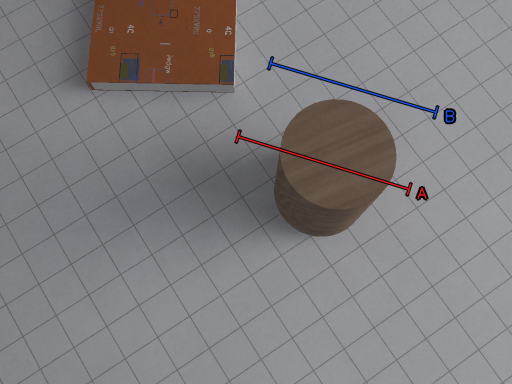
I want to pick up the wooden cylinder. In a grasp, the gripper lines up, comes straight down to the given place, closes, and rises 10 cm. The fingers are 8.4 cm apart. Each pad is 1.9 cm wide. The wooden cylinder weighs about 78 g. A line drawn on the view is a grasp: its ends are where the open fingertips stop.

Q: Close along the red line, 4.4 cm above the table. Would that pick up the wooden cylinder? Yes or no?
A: Yes

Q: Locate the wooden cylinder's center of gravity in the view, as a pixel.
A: (327, 174)
